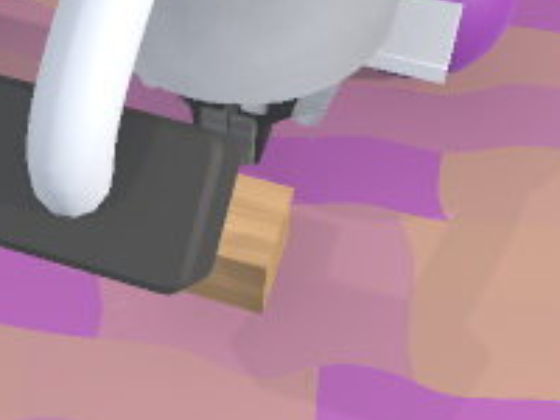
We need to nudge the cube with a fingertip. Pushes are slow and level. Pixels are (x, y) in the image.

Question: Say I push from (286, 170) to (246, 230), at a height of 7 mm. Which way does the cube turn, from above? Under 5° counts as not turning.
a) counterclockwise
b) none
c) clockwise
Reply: b
